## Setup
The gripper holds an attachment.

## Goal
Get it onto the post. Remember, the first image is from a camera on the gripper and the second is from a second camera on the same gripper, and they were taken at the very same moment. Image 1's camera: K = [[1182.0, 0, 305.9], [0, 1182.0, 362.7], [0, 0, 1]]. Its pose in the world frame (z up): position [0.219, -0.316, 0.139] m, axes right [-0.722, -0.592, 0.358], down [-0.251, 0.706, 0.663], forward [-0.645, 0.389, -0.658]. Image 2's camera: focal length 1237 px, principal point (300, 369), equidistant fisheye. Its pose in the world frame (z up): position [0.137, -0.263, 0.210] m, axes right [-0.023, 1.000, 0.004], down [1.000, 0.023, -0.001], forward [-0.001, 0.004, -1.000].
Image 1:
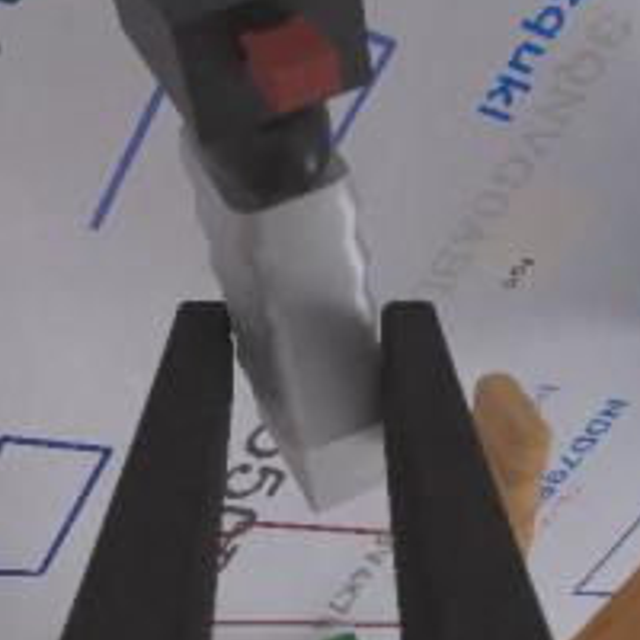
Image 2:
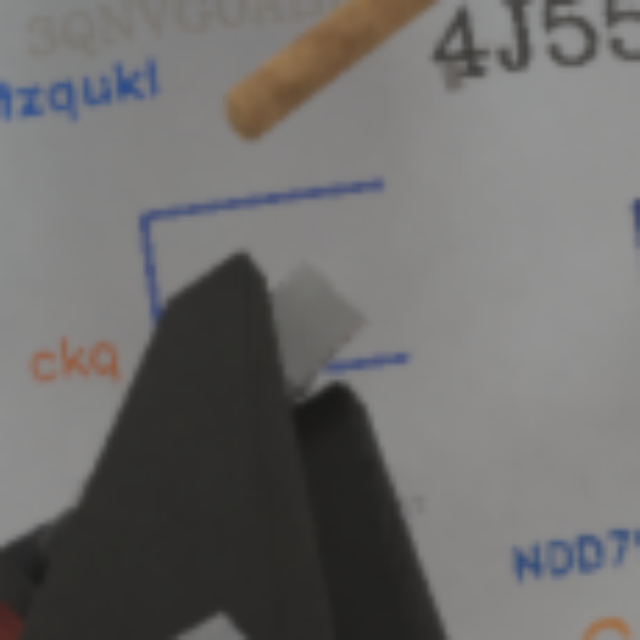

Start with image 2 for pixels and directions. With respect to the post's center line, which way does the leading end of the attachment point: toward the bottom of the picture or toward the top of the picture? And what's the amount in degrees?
up, 8°
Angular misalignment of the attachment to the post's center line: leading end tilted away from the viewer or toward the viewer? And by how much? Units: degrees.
toward, 4°
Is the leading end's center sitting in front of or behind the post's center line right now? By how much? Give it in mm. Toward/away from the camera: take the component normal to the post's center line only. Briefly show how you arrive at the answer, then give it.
Image 2: leading end at (339, 291), post at (232, 124)
Image 1: leading end at (325, 445), post at (514, 402)
Let g be the gap along the axis, d the offset away from image 2's camera, and s the offset downward in image 2
s ≈ 24.8 mm
In image 2 it looks 2.6 mm out along the axis: 1.0 g + 0.09 d - 0.01 s = 2.6
In image 1 it looks -8.4 mm out along the axis: 0.69 g + 0.64 d - 0.35 s = -8.4
Solving: g = 3.1 mm, d = -2.9 mm
Final answer: in front, 2.9 mm
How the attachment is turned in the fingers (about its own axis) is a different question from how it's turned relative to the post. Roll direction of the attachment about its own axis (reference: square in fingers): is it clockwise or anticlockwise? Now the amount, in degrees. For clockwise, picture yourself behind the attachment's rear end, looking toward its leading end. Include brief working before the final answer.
Across its leading end, its midline runs from (309, 262) to (369, 320)
Square in the fingers, that would run from (310, 263) to (367, 318)
So it's rolled about 23° anticlockwise
Final answer: anticlockwise, 23°
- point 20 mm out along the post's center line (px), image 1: (534, 280)
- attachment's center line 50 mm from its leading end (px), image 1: (241, 62)
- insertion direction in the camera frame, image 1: [0.01, 0.70, 0.71]
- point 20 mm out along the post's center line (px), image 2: (108, 222)
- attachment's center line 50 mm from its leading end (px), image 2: (70, 568)
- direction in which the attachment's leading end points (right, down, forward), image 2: [0.69, -0.72, -0.07]
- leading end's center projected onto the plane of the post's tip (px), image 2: (358, 276)
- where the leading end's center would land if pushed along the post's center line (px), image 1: (325, 461)
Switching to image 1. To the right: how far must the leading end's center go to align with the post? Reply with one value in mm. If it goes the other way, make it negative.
21.9
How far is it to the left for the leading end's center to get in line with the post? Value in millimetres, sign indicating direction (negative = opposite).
-21.9
